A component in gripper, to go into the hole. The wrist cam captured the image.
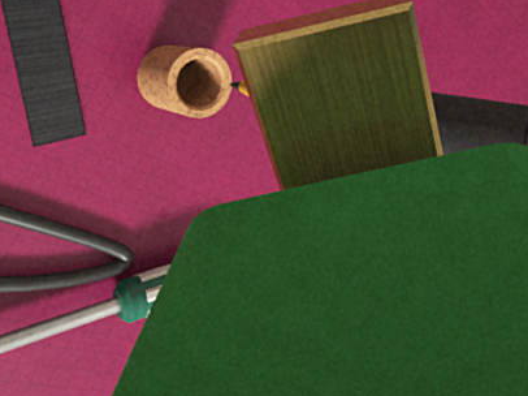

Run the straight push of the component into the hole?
Yes. It's lined up and straight, so push it straight in.

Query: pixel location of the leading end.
x=231, y=84

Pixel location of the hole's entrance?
x=201, y=83

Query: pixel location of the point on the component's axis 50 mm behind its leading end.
x=310, y=99

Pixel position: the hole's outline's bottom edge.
x=196, y=107

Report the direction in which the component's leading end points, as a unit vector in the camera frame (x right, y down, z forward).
[-0.68, -0.13, 0.72]

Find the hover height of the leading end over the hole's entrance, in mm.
27 mm

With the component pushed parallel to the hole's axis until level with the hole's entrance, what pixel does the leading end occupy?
x=199, y=78
